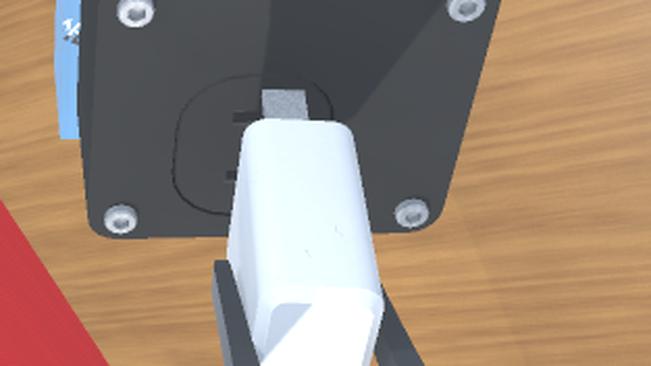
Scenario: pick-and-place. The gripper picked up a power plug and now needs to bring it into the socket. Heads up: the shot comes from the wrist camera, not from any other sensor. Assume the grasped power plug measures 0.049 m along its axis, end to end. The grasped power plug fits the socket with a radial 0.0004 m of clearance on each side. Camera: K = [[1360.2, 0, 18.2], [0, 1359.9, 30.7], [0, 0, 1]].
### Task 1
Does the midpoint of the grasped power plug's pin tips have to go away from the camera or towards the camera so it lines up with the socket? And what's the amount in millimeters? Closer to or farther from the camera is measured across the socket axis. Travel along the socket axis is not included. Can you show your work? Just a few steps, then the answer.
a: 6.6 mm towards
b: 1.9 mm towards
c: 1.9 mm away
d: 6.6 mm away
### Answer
Tip at (277, 123), socket at (251, 147)
Gap along the axis ≈ 2.7 mm
Pushed straight in, it lands at (274, 111)
Its miss has a component of 30.3 px towards the camera
Scale that way ≈ 4.56 px/mm
Offset = 30.3 / 4.56 = 6.6 mm
Final answer: d
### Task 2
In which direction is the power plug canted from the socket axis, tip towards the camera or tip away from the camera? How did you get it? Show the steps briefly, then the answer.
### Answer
Tip at (277, 123)
30 mm back along its center line: (295, 267)
If it were straight, that would be at (317, 268)
The difference has a component of 4.6 px towards the camera
At about 4.78 px/mm, that's 4.6 / 4.78 = 1.0 mm
Its tail end leans asin(1.0 / 30) = 2° that way, so its tip points away from the camera
Final answer: Away
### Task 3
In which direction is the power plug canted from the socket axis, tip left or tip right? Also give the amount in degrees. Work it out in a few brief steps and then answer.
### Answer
Tip at (277, 123)
30 mm back along its center line: (295, 267)
If it were straight, that would be at (317, 268)
The difference has a component of 20.9 px left
At about 7.33 px/mm, that's 20.9 / 7.33 = 2.9 mm
Its tail end leans asin(2.9 / 30) = 6° that way, so its tip points right
Final answer: 6° right
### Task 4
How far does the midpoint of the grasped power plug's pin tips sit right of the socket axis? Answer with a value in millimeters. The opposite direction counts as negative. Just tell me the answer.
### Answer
4.9
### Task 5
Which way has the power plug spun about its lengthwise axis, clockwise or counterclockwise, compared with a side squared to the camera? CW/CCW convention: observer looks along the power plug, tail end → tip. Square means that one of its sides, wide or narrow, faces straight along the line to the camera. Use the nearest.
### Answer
Clockwise
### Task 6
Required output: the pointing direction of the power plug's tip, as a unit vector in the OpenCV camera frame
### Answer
[0.07, -0.61, 0.79]
